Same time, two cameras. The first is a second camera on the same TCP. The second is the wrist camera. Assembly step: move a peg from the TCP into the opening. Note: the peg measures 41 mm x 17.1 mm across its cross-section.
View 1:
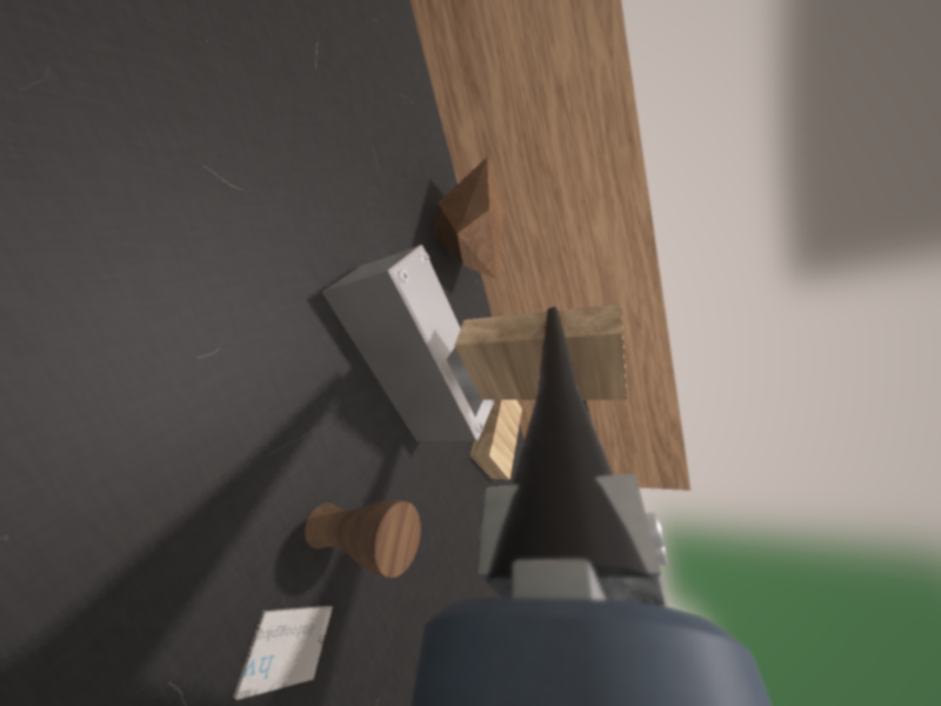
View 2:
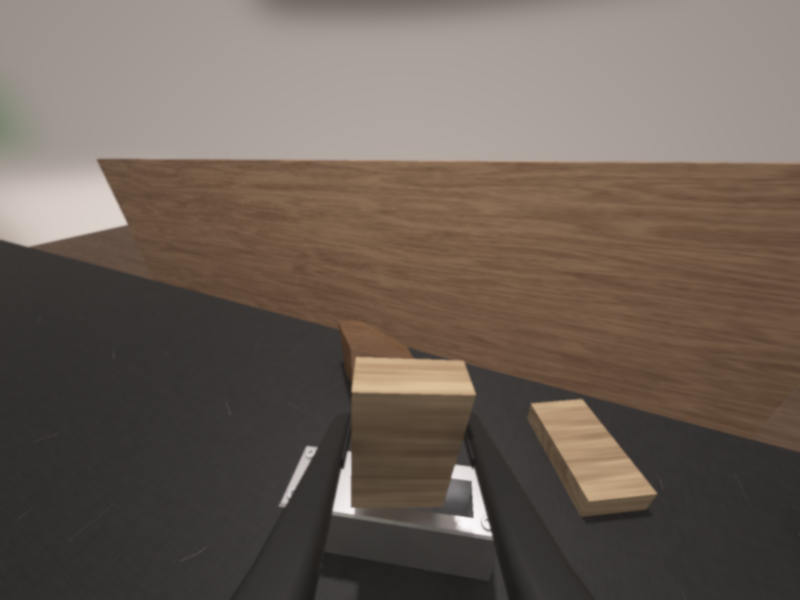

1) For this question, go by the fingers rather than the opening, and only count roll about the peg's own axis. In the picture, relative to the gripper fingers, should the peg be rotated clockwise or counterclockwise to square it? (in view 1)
It should be rotated clockwise.

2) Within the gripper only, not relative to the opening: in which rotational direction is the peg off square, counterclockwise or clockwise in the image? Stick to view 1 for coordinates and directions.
Counterclockwise

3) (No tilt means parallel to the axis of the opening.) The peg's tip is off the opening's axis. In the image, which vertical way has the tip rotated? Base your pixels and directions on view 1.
Up

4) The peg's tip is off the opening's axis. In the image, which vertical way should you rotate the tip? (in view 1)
Down

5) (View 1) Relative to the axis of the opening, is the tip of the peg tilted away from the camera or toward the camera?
Toward

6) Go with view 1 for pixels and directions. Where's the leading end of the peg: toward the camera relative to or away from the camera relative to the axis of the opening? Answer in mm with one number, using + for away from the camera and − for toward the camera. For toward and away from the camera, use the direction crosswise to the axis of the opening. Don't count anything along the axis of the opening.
-14.6

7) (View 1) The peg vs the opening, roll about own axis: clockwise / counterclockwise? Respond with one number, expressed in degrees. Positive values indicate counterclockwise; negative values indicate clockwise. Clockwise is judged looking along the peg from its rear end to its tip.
11

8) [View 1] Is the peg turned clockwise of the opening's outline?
No.

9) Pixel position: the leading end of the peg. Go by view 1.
(473, 361)

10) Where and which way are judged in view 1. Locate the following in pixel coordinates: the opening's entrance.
(466, 380)

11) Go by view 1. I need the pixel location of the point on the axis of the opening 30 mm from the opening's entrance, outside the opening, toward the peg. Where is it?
(516, 374)

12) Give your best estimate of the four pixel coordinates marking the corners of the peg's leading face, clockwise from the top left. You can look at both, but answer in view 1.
(464, 320), (488, 375), (482, 399), (454, 345)

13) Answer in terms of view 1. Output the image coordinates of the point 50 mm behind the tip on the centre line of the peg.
(575, 356)

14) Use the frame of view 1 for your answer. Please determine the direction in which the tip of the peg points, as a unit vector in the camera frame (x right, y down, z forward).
[-0.91, 0.05, 0.41]

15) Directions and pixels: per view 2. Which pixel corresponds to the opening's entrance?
(430, 492)

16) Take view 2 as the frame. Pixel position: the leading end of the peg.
(396, 487)

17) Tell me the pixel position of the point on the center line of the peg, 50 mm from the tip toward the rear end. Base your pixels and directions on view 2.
(407, 413)

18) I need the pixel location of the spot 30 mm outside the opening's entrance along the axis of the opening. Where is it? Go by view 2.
(432, 456)

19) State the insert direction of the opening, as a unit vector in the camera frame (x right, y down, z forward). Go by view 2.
[0.03, 0.87, 0.49]

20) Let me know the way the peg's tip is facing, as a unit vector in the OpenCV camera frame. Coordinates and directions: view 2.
[-0.09, 0.87, 0.48]

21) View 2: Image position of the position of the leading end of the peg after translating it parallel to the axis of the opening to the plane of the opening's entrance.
(397, 502)

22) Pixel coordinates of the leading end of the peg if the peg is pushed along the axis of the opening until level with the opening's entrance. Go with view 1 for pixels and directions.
(451, 364)

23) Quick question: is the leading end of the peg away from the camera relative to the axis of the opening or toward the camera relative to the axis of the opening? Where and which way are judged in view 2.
Toward

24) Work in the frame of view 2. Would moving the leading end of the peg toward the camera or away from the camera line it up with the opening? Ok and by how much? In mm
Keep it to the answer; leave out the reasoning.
Away, 4.9 mm
